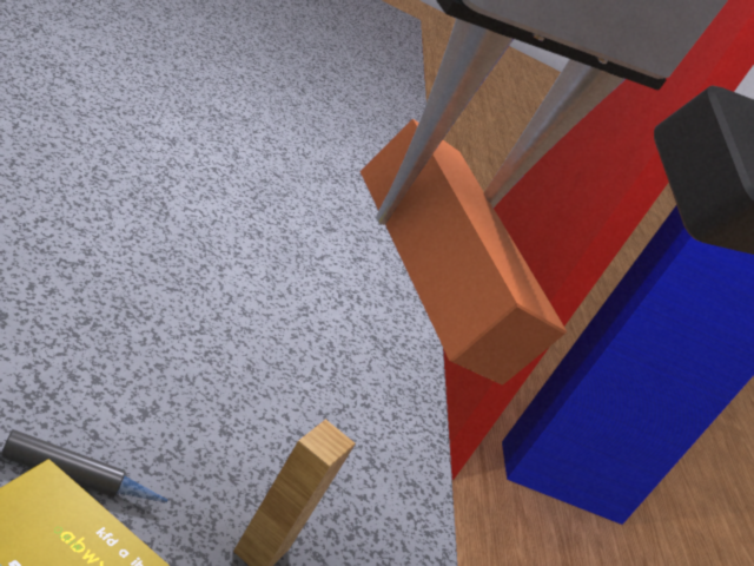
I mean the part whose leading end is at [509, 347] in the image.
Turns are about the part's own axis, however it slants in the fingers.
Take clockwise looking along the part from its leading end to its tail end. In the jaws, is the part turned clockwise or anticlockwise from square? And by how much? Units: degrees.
Clockwise, 17 deg
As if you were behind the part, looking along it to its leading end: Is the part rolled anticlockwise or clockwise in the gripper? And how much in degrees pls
Anticlockwise, 17 deg
